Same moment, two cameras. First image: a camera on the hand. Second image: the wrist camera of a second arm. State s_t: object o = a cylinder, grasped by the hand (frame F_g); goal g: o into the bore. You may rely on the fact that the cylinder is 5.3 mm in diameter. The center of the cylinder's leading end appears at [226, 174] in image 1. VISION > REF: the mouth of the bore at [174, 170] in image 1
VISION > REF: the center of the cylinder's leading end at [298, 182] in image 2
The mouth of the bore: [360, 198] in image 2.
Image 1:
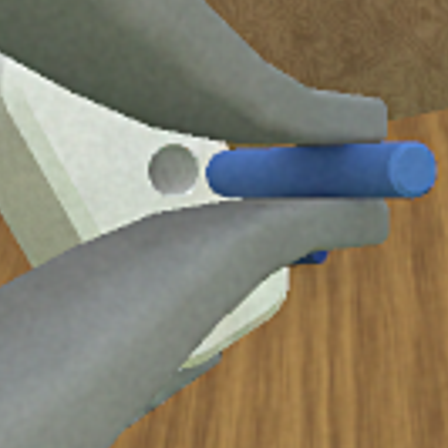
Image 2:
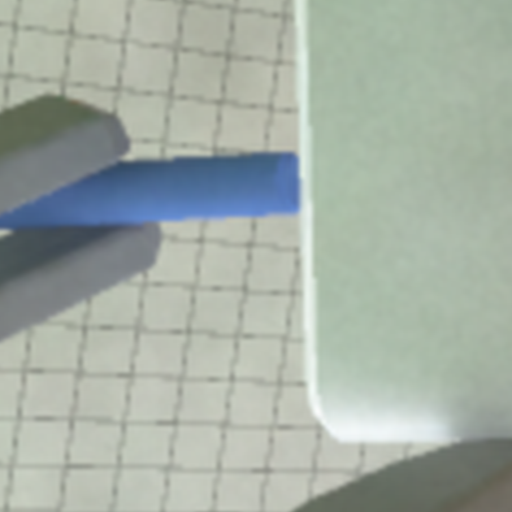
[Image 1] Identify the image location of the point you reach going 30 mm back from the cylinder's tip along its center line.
[384, 170]
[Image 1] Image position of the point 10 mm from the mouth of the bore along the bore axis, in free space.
[219, 172]
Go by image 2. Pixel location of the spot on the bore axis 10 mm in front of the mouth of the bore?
[242, 202]
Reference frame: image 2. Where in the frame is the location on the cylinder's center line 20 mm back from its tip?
[71, 194]
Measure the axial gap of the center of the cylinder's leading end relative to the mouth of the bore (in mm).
6.3 mm
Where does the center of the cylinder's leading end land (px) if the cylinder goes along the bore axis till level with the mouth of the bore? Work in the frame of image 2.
[371, 180]
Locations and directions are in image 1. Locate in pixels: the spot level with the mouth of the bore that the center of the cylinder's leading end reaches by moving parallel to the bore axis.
[198, 173]
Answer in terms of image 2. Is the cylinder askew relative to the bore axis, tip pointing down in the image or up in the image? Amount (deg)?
Up, 1 deg
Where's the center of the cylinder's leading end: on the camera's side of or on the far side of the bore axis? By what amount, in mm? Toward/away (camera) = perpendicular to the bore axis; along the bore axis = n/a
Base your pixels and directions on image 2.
Far side, 2.2 mm
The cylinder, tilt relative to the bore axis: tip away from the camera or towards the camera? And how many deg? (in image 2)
Towards, 1 deg
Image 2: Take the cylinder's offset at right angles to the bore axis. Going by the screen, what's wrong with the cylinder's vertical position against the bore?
It's high
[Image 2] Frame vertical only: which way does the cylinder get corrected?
Toward the bottom
